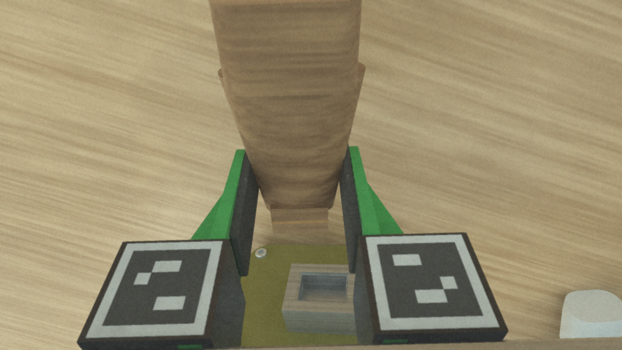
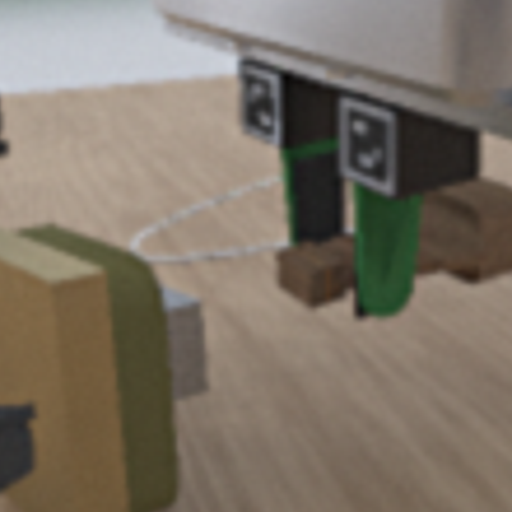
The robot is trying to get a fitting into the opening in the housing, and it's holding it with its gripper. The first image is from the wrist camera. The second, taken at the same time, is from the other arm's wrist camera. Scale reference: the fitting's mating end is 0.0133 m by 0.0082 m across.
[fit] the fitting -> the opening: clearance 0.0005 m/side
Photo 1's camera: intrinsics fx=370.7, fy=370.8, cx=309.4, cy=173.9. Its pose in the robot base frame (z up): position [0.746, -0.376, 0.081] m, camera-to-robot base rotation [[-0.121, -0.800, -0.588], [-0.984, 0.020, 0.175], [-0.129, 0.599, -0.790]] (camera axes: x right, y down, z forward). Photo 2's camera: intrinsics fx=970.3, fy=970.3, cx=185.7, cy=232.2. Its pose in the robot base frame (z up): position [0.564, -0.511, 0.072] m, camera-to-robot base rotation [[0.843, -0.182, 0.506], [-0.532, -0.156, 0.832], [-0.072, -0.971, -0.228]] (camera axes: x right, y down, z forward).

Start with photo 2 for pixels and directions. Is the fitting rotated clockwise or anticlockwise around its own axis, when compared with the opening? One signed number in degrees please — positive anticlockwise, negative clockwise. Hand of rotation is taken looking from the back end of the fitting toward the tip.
8
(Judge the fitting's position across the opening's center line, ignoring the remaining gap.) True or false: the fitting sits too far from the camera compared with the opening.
True
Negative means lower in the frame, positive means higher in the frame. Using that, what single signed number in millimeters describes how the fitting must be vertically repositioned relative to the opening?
-3.7 mm
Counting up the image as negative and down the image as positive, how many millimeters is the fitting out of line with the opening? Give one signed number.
-3.7 mm
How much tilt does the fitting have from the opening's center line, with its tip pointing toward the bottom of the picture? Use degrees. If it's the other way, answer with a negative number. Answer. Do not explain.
2
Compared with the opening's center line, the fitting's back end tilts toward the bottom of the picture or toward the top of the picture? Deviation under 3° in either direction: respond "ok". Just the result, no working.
ok
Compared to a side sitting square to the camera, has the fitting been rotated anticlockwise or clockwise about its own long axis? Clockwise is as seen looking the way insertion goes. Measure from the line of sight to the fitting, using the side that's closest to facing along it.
anticlockwise
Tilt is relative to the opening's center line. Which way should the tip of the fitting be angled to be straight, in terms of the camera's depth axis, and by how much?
Toward the camera, 7°
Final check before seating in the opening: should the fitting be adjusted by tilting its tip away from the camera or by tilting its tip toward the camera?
It should be adjusted by tilting its tip 7° toward the camera.
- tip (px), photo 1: [300, 221]
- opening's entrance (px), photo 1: [322, 286]
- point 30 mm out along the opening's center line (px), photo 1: [310, 214]
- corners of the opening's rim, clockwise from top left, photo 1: [301, 273], [346, 274], [344, 300], [297, 298]
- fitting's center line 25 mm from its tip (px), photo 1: [295, 140]
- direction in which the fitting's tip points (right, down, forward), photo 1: [0.02, 0.75, 0.66]
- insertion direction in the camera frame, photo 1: [0.12, 0.80, 0.59]
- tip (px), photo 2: [292, 280]
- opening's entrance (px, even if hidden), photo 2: [173, 331]
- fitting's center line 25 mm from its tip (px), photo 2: [389, 251]
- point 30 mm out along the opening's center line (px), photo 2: [297, 297]
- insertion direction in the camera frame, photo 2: [-0.84, 0.18, -0.51]
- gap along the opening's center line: 30.5 mm
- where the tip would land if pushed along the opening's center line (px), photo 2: [166, 313]
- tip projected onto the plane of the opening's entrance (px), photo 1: [314, 295]
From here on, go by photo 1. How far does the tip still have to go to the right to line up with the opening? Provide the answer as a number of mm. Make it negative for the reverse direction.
2.8
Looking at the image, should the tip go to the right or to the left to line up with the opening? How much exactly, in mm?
right, 2.8 mm
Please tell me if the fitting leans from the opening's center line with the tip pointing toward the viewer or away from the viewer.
away
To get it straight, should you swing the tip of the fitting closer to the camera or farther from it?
closer
